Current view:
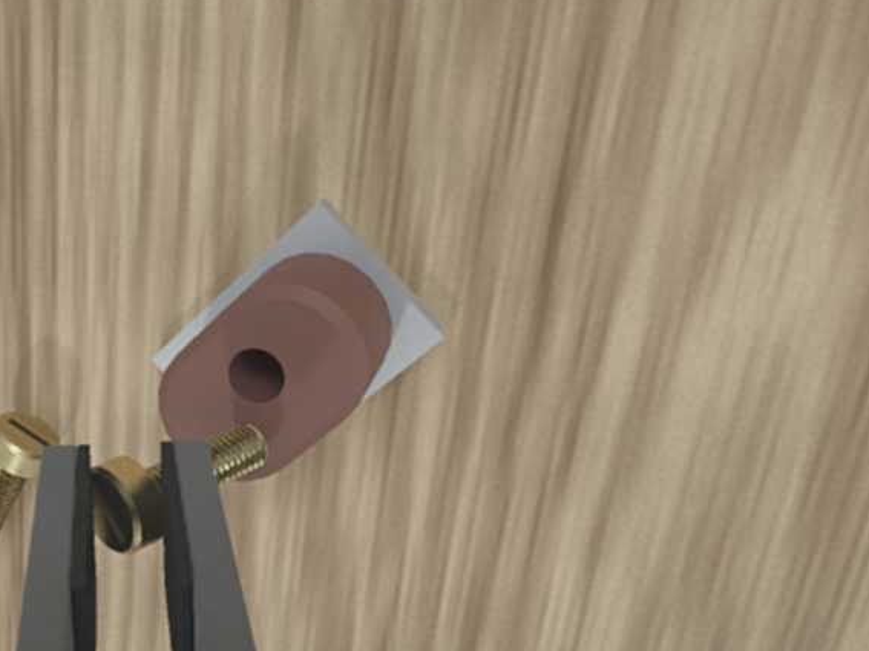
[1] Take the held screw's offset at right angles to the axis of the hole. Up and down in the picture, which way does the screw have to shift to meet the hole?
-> Up

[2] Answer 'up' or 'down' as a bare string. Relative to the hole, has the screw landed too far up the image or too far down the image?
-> down

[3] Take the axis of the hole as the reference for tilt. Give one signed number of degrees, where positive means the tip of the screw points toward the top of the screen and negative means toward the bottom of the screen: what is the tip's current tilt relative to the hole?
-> 5

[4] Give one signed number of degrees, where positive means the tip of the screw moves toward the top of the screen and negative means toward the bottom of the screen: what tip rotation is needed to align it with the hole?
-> -5

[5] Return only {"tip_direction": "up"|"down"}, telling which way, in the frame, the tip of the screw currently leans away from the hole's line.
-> {"tip_direction": "up"}

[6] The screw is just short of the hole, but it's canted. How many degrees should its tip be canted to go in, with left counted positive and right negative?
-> +29°

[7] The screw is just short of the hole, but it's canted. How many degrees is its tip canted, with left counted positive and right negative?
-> -29°

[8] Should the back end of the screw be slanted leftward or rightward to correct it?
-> It should be slanted rightward.
